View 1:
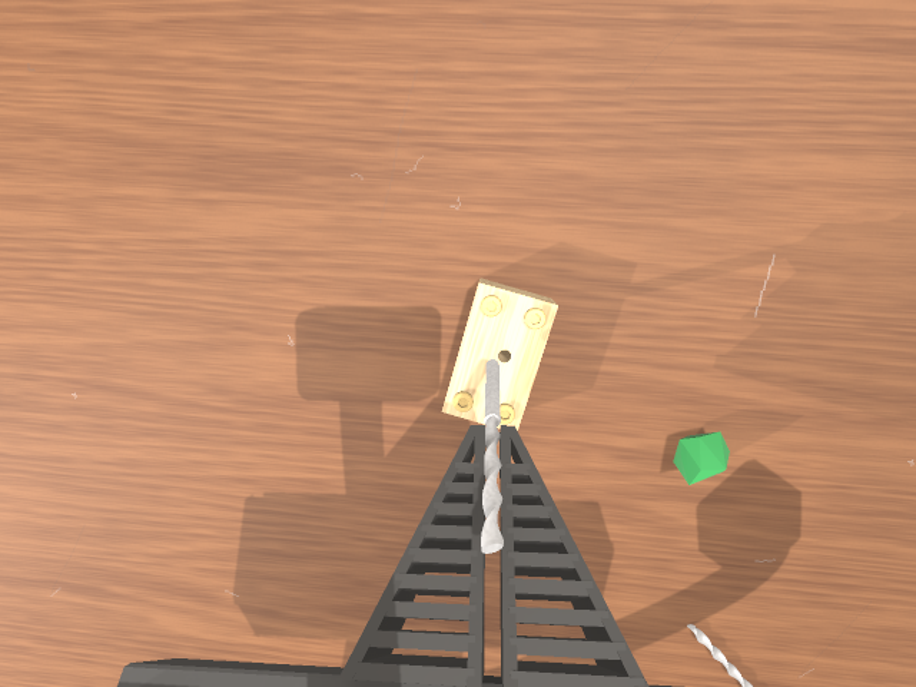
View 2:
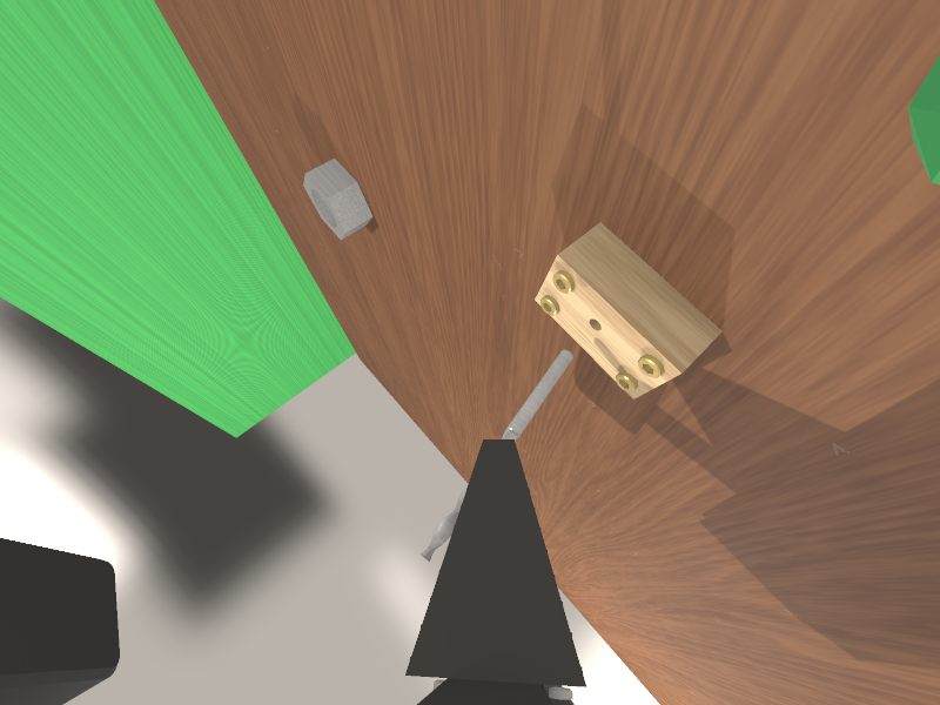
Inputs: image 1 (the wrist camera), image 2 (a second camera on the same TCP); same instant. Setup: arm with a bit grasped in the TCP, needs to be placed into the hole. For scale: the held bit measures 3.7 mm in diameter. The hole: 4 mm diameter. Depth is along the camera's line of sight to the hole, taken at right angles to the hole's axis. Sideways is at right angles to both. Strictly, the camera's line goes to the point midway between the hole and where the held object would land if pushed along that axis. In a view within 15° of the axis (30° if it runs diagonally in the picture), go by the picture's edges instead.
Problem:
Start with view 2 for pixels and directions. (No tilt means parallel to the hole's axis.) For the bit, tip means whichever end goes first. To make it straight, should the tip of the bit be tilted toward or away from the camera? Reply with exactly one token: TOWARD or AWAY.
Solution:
TOWARD

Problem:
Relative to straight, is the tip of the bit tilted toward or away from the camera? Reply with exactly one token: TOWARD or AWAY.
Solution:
AWAY

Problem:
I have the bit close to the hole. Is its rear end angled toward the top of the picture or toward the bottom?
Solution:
Bottom

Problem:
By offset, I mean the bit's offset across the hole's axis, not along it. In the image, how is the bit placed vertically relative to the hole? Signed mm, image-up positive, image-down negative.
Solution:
-1 mm

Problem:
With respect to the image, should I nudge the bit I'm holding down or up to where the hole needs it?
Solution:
up

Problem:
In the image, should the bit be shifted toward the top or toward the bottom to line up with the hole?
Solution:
Toward the top

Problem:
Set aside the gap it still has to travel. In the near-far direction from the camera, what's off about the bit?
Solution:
It's too far from the camera.

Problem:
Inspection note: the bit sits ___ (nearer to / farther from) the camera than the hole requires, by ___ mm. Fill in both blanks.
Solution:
Farther from, 3 mm
